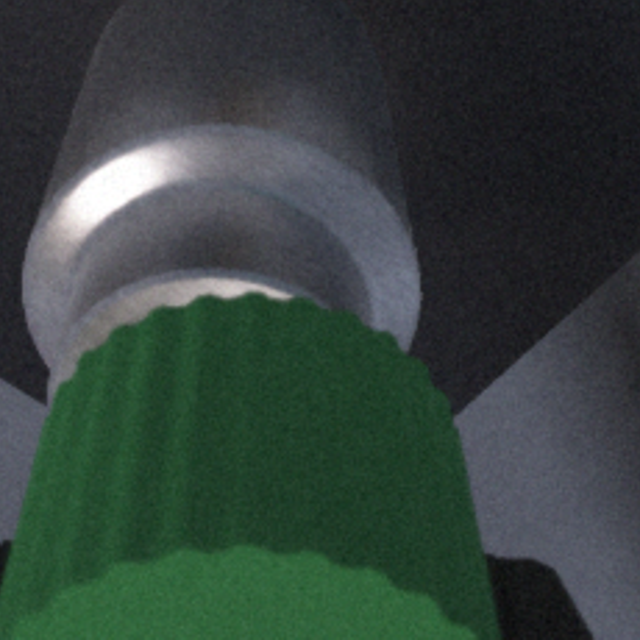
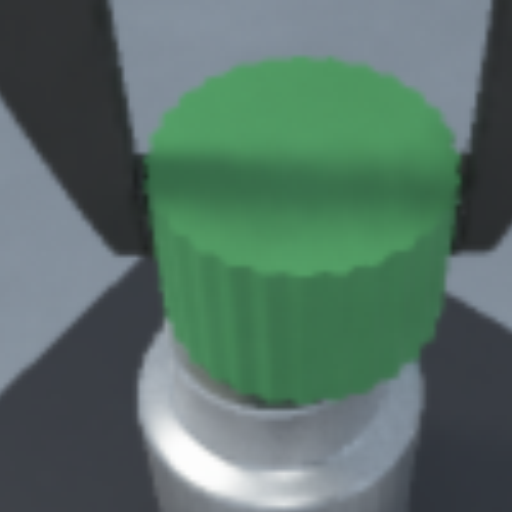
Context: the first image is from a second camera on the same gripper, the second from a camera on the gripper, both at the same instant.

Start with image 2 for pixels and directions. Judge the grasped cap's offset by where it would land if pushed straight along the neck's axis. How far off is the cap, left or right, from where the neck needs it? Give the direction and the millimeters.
4 mm right

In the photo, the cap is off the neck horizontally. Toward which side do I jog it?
The left side
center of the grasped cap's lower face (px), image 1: [250, 465]
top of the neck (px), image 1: [213, 412]
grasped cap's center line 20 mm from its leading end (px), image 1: [246, 631]
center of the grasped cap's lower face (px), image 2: [303, 289]
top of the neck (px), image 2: [277, 319]
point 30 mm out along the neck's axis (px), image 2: [273, 199]
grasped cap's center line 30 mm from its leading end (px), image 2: [302, 161]
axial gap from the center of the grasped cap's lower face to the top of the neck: 8 mm
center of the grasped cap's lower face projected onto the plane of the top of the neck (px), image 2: [303, 318]
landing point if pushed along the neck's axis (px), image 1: [251, 412]
